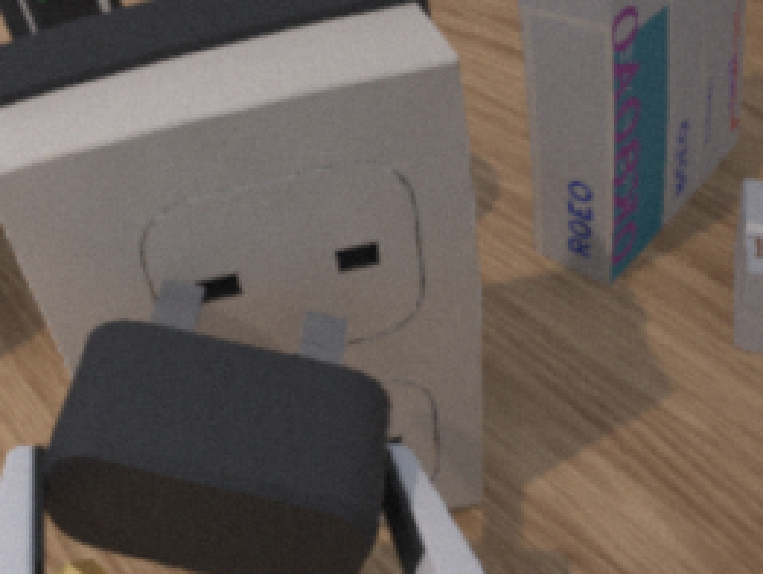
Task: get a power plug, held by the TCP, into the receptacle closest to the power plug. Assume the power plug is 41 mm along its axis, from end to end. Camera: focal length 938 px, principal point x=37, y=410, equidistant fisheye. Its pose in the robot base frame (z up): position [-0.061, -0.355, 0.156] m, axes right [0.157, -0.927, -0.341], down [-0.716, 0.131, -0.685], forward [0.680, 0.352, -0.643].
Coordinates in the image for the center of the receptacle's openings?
x=288, y=272

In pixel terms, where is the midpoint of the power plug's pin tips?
x=254, y=305

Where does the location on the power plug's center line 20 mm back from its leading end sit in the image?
x=232, y=405

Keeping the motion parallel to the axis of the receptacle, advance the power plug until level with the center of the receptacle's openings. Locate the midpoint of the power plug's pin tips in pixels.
x=251, y=289

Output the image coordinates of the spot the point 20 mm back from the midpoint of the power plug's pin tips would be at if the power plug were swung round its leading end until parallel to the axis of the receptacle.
x=269, y=396

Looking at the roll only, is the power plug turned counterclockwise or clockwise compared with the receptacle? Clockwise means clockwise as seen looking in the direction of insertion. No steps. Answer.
clockwise

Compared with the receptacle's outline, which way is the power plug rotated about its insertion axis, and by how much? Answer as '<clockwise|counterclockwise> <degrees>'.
clockwise 20

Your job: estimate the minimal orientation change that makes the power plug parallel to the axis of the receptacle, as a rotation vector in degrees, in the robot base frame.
[0, 3, 16]

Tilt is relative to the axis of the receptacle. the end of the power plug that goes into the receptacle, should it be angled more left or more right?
left

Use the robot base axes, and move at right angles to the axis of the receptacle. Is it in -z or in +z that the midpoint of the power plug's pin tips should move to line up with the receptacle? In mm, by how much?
1.5 mm +z

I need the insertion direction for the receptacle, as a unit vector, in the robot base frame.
[1.00, 0.10, 0.00]

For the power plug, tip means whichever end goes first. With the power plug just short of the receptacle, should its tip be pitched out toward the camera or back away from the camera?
Back away from the camera

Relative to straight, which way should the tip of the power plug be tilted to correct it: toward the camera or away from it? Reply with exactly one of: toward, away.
away

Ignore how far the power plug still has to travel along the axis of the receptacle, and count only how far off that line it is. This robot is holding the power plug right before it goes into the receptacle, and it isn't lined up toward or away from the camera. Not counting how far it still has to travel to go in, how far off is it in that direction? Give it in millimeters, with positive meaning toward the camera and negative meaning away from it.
-1.7 mm
